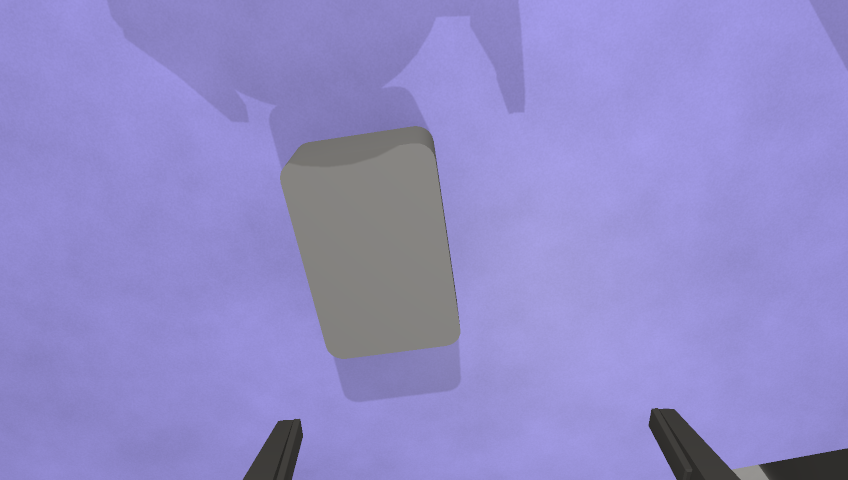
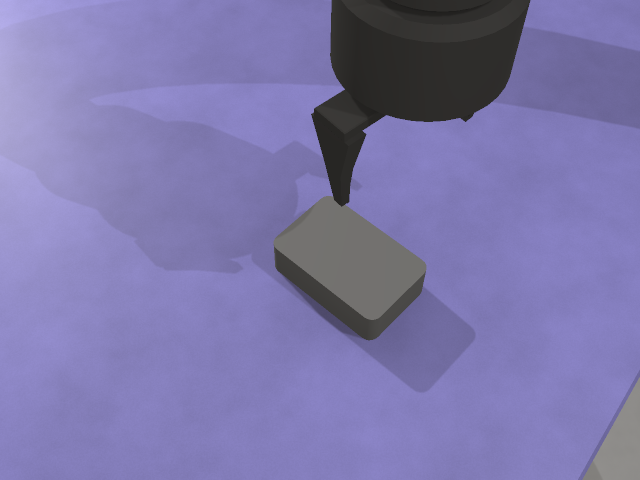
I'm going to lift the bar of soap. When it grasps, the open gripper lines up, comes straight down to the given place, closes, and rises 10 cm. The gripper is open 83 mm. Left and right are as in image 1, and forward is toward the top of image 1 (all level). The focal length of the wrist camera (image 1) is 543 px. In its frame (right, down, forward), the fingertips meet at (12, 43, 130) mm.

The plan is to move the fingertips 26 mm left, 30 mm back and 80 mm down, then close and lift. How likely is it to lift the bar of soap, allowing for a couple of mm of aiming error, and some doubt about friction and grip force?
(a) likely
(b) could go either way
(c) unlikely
b

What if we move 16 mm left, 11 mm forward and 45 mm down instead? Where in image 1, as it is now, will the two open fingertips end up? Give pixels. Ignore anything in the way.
(274, 292) and (545, 283)

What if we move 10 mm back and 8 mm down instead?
(312, 431) and (630, 421)

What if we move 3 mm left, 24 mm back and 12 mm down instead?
(306, 460) and (606, 451)

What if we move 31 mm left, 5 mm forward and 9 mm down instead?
(181, 386) and (513, 376)

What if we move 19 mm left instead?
(220, 427) and (567, 416)

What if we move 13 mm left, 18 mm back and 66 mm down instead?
(307, 331) and (535, 324)

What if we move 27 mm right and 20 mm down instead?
(416, 371) and (720, 362)
